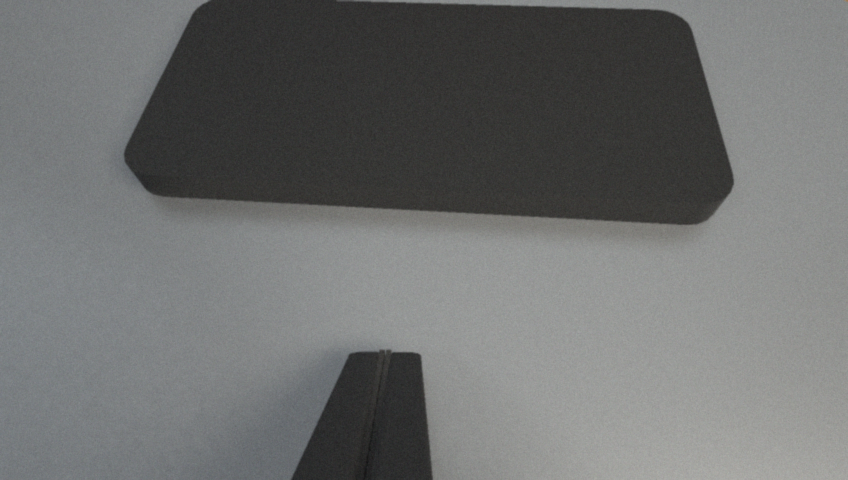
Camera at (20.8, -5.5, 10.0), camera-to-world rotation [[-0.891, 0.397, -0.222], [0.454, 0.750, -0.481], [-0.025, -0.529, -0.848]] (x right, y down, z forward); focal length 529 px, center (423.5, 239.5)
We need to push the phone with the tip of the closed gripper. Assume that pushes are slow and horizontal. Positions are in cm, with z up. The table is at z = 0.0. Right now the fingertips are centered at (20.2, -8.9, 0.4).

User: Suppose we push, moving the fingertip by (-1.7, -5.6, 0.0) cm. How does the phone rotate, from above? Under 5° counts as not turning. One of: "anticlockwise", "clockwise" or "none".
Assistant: clockwise

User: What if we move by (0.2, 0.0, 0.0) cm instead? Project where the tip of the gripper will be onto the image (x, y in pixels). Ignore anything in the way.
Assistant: (378, 365)
